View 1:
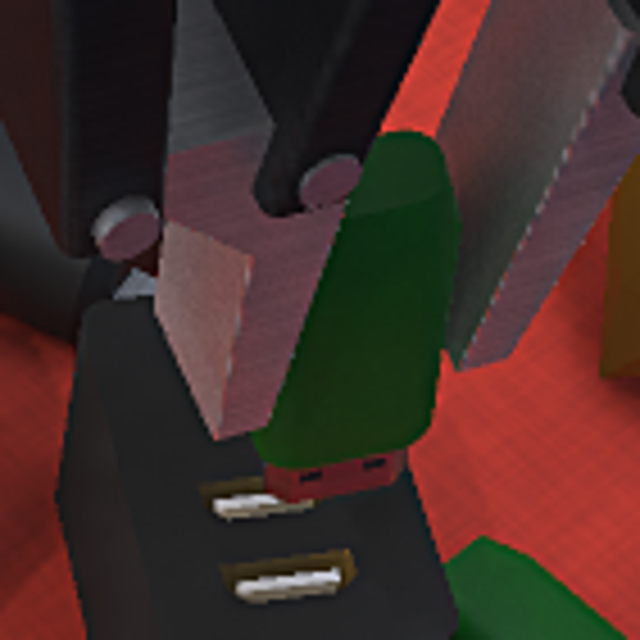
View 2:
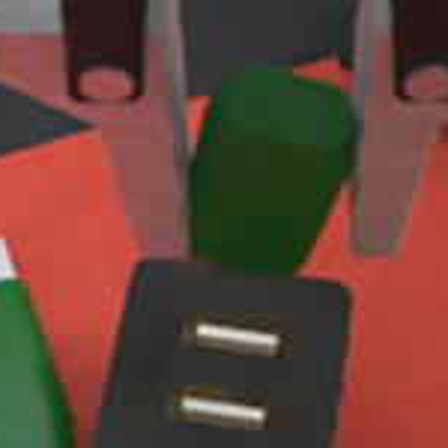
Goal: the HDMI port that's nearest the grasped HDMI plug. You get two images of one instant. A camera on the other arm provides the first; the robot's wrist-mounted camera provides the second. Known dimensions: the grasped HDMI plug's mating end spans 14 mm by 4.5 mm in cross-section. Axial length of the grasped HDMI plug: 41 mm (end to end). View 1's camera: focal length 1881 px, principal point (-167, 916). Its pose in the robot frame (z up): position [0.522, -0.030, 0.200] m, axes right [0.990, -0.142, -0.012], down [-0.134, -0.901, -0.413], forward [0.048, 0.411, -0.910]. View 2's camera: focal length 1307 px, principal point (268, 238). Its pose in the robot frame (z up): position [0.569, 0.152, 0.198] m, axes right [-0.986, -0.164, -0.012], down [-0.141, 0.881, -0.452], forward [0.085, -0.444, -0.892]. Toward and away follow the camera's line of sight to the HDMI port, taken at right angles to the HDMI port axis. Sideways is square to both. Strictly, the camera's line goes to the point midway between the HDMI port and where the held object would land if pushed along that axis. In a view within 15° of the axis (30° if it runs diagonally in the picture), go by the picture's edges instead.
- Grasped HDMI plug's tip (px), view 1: (335, 478)
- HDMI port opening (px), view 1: (290, 577)
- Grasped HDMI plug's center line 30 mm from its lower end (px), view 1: (352, 267)
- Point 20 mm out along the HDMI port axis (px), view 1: (332, 462)
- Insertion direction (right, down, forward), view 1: [0.01, 0.41, 0.91]
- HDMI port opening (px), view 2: (237, 333)
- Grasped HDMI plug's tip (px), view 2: (234, 263)
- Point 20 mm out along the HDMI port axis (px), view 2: (231, 272)
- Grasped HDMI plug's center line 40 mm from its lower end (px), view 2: (288, 108)
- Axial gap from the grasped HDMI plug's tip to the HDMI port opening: 19.5 mm
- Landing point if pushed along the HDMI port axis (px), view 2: (239, 322)
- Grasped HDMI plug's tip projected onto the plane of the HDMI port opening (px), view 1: (294, 589)
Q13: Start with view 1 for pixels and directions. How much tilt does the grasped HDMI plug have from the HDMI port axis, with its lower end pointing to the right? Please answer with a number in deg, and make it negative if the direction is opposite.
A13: 9
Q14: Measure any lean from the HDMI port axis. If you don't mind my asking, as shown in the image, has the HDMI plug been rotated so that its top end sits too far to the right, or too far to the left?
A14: Its top end sits 9° too far to the left.
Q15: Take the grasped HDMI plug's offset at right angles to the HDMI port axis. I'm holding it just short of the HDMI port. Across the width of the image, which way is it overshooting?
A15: To the right.
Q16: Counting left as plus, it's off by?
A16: -0.8 mm
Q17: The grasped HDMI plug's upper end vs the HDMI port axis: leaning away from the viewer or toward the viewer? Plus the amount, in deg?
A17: Toward, 5°
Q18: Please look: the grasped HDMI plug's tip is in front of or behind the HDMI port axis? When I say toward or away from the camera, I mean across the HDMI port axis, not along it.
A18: In front
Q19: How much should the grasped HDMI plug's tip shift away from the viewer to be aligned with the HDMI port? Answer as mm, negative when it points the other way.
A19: 1.4
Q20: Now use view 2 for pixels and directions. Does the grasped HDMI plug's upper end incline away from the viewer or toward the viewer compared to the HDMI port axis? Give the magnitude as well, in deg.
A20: Toward, 3°
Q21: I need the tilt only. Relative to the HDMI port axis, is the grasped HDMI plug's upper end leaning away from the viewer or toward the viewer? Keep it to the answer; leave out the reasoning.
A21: Toward
